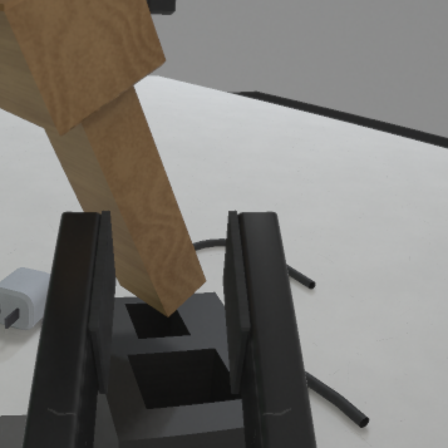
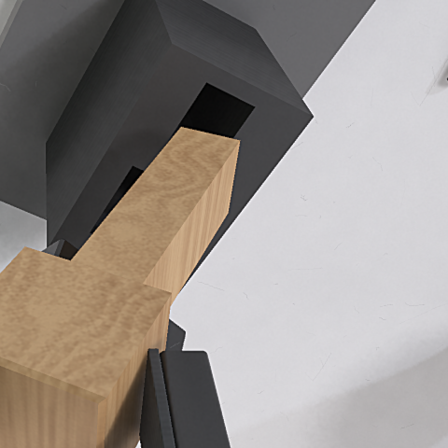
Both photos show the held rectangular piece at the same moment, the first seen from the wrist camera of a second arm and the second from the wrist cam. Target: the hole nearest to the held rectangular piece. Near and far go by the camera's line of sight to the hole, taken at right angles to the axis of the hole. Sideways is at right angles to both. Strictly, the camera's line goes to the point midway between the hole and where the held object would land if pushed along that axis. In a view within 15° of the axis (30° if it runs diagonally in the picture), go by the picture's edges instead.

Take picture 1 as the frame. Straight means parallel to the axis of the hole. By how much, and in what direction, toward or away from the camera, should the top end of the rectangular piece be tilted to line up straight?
21° away from the camera
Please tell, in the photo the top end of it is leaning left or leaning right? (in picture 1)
left
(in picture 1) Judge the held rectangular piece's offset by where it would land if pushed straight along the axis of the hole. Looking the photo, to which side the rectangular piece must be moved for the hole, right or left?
Left
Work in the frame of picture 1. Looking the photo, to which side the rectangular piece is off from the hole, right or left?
Right
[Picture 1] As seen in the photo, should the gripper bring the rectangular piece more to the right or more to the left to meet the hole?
It should bring it more to the left.
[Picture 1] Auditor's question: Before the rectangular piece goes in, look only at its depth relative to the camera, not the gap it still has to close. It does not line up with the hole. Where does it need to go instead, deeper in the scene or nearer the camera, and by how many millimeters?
Deeper in the scene, 5 mm
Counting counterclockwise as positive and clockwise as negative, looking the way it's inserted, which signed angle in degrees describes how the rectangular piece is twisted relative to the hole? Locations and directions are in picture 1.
27°
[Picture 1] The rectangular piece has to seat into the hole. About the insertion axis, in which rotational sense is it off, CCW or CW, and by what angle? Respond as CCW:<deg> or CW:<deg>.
CCW:27
